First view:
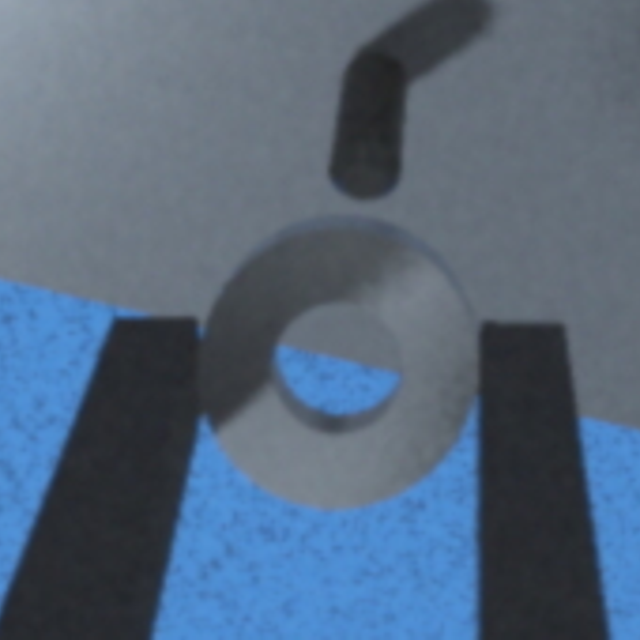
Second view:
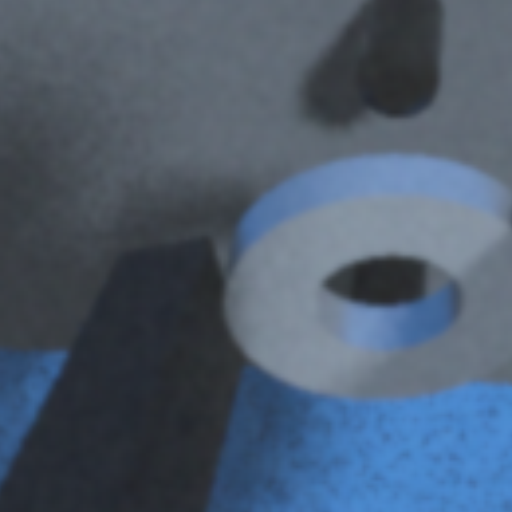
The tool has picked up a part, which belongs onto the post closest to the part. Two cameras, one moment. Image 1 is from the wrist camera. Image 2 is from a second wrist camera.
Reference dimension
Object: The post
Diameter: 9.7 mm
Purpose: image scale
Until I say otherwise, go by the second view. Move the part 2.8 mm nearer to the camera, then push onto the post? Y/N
No. Tilt the part's back end 7° to the left and 20° nearer to the camera, pivoting on its leading end. Then make that move, and guide it straight on.
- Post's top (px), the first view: [363, 181]
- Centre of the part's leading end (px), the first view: [342, 350]
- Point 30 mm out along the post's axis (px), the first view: [344, 352]
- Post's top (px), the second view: [397, 87]
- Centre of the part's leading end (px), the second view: [386, 261]
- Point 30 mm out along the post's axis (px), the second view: [380, 218]
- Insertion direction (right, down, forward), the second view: [0.04, -0.28, 0.96]
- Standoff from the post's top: 32.8 mm
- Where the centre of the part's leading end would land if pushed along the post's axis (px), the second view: [403, 111]
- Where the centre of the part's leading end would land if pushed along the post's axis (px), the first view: [363, 161]
